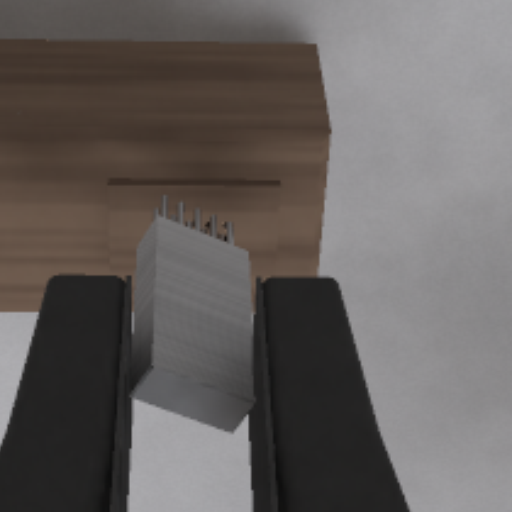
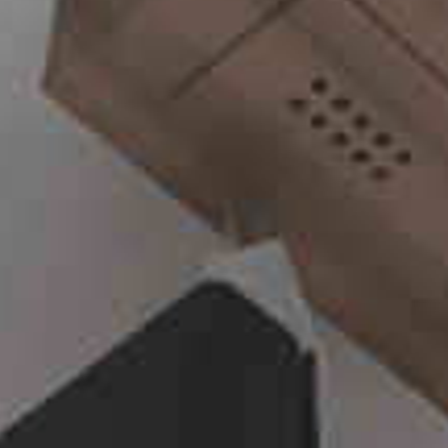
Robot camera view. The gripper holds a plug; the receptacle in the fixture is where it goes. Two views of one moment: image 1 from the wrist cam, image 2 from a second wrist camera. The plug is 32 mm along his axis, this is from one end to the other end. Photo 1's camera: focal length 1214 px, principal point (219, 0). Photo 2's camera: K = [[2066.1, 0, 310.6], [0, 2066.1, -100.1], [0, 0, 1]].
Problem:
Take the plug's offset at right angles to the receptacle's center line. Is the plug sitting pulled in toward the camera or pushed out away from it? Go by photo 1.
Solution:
Pulled in toward the camera, 10 mm.
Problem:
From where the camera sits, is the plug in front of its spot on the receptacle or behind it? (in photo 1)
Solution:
in front
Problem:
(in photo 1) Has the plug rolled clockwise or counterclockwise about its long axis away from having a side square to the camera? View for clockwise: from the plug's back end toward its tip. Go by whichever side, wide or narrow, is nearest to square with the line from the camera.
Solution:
clockwise
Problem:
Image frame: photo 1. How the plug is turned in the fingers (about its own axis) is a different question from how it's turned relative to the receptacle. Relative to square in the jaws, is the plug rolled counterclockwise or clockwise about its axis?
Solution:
clockwise
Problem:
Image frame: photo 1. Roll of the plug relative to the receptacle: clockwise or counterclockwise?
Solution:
clockwise
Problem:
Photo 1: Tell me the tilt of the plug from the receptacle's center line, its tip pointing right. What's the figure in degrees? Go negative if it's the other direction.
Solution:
0
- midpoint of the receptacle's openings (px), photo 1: (193, 232)
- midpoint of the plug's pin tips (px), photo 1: (193, 217)
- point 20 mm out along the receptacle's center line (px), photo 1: (193, 331)
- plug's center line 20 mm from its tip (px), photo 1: (193, 322)
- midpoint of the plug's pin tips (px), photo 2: (268, 259)
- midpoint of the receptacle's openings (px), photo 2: (350, 131)
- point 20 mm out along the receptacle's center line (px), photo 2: (360, 292)
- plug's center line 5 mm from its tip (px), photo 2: (268, 300)
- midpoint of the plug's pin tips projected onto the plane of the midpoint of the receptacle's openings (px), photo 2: (268, 197)
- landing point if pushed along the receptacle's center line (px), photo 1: (193, 180)
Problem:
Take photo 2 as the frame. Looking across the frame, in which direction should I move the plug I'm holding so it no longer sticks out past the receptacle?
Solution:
To the right.
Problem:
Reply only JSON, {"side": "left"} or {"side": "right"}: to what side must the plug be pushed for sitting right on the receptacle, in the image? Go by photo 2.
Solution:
{"side": "right"}
